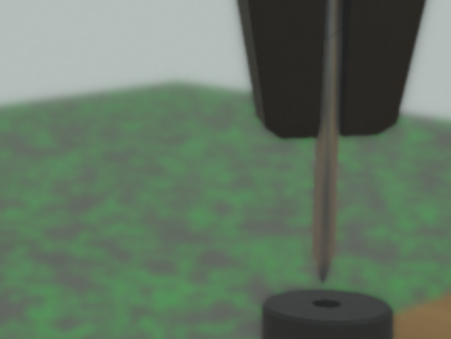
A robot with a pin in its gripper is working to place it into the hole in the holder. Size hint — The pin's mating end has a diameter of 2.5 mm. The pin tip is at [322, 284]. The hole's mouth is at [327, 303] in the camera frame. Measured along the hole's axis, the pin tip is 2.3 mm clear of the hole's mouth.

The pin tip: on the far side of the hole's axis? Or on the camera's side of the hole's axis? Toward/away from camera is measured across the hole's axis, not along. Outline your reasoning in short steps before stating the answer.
Tip at [322, 284], hole at [327, 303]
Gap along the axis ≈ 2.3 mm
Pushed straight in, it lands at [322, 306]
Its miss has a component of 3.0 px towards the camera
Scale that way ≈ 2.49 px/mm
Offset = 3.0 / 2.49 = 1.2 mm
Answer: Camera's side
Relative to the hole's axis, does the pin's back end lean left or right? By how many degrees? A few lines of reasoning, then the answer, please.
Tip at [322, 284]
20 mm back along its center line: [328, 96]
If it were straight, that would be at [324, 90]
The difference has a component of 4.0 px right
At about 10.04 px/mm, that's 4.0 / 10.04 = 0.4 mm
Its back end leans asin(0.4 / 20) = 1° that way, so its tip points left
Answer: Right, 1°
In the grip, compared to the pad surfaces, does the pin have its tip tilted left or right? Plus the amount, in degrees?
0°
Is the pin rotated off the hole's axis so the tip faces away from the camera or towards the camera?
Away
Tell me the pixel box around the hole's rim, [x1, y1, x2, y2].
[311, 299, 342, 307]
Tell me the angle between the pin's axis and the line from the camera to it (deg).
67°
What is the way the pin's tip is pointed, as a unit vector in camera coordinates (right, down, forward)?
[0.01, 0.98, 0.22]
